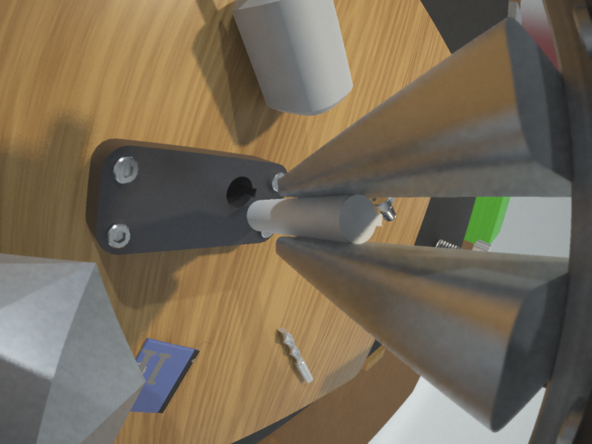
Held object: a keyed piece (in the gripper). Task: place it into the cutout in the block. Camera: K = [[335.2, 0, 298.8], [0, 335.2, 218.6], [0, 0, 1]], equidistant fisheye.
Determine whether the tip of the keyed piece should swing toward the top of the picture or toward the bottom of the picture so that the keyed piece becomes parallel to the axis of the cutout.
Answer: up
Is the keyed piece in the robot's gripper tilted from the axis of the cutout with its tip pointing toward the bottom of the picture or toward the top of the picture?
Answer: down
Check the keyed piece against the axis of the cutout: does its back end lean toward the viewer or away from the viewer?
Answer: toward
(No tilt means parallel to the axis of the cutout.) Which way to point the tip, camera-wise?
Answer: Toward the camera.
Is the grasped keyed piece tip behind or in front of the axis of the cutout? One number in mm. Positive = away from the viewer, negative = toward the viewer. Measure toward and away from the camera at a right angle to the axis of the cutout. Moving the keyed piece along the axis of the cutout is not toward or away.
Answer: 6.5
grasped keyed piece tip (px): (261, 215)
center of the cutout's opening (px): (239, 192)
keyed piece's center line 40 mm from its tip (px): (347, 218)
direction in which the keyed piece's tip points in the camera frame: [-0.51, -0.02, 0.86]
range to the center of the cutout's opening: 9.9 cm
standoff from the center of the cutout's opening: 5.7 mm
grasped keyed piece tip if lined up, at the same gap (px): (252, 197)
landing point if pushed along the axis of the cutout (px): (249, 209)
